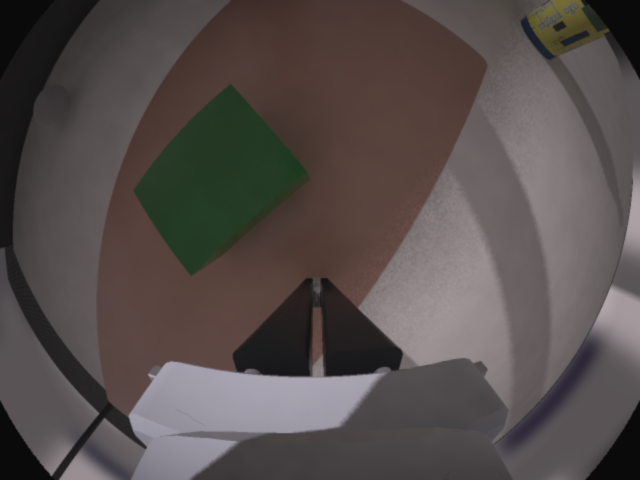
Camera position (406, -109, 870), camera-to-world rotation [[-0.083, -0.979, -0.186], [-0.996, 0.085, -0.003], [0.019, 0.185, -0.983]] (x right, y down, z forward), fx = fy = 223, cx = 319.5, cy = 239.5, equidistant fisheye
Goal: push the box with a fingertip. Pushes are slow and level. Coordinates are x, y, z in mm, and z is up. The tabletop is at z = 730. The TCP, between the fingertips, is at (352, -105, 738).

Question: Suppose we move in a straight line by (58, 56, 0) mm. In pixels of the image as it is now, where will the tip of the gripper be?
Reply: (220, 202)

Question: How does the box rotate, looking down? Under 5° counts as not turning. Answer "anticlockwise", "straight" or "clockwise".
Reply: clockwise

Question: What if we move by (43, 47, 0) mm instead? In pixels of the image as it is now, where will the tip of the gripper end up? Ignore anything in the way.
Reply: (235, 225)

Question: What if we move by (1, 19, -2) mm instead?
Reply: (286, 284)
